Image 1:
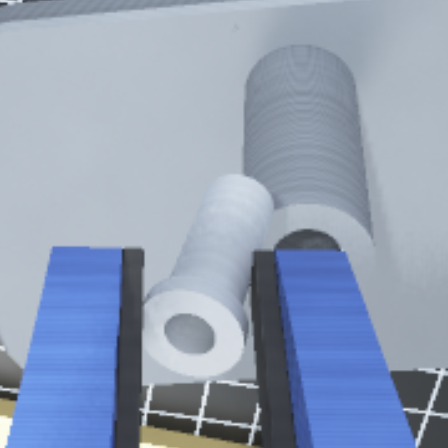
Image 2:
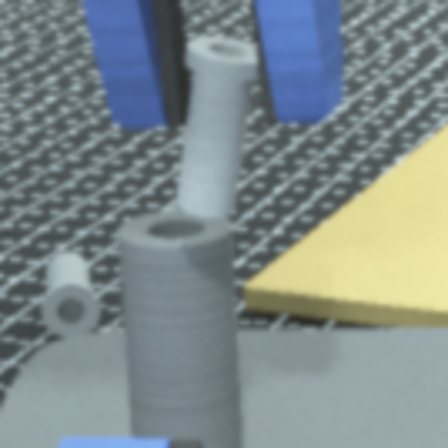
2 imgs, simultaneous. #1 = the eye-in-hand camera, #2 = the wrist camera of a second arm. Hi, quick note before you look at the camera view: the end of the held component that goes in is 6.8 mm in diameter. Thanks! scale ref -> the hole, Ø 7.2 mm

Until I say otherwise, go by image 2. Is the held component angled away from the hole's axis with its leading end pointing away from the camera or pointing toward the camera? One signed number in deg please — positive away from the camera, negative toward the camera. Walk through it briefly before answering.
If it were straight, the held component would be seen about 72° from end-on
It's seen about 68° from end-on
Its rear end leans 72 - 68 = 4° toward the camera, so its leading end points away from the camera
So: 4
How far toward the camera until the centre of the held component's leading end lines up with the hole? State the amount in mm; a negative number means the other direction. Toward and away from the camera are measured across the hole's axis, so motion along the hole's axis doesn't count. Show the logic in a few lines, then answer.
Image 2: leading end at (205, 205), hole at (175, 228)
Image 1: leading end at (238, 204), hole at (307, 257)
Let g be the gap along the axis, d the offset away from image 2's camera, and s the offset to the right in image 2
s ≈ 3.7 mm
In image 2 it looks 2.4 mm out along the axis: 0.95 g + 0.32 d = 2.4
In image 1 it looks -5.3 mm out along the axis: 0.63 g + 0.76 d + 0.16 s = -5.3
Solving: g = 7.1 mm, d = -13.7 mm
So: -13.7
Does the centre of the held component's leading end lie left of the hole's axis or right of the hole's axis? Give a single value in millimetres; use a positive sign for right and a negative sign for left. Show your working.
Leading end at (205, 205), hole at (175, 228)
Gap along the axis ≈ 7.1 mm
Pushed straight in, it lands at (208, 263)
Its miss has a component of 30.7 px right
Scale that way ≈ 8.35 px/mm
Offset = 30.7 / 8.35 = 3.7 mm
So: 3.7
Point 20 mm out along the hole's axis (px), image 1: (313, 395)
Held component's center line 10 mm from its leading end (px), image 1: (215, 267)
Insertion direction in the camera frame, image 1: [0.06, -0.51, 0.86]
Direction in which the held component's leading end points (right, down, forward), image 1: [0.26, -0.48, 0.84]
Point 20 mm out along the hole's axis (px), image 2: (166, 71)
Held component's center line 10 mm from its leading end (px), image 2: (216, 125)
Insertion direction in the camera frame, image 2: [0.01, 0.95, 0.30]
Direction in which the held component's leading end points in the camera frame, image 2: [-0.18, 0.92, 0.34]
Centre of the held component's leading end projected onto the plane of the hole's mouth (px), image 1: (240, 162)
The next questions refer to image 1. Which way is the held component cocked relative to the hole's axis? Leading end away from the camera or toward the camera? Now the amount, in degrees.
1° away
